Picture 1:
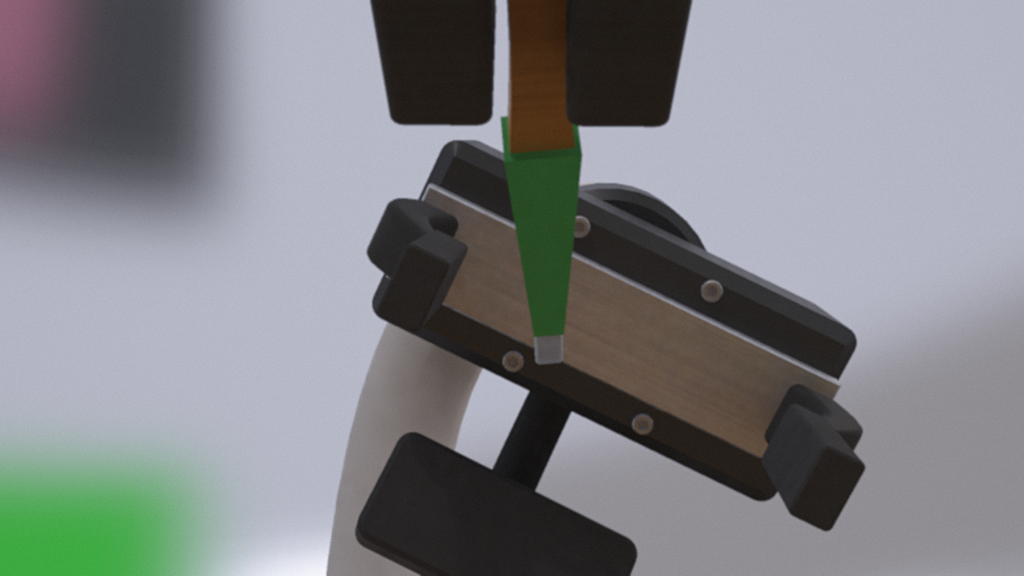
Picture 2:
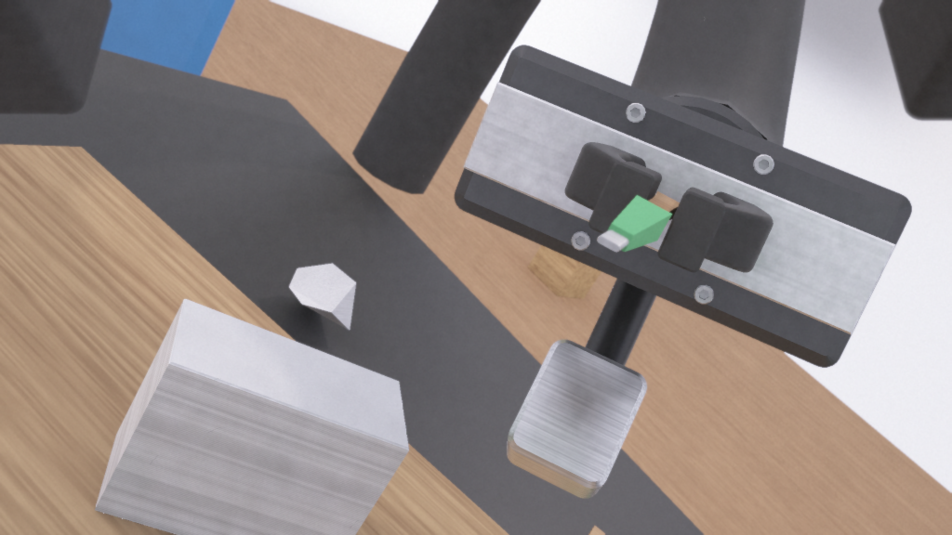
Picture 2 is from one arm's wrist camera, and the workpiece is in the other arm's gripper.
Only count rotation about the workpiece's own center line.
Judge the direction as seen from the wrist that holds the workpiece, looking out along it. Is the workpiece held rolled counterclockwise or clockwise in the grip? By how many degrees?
5° counterclockwise
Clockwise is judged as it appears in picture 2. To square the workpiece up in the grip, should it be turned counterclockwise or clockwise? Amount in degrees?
5° counterclockwise
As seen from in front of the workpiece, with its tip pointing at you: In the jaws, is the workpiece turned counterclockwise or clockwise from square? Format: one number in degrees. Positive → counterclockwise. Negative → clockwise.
-5
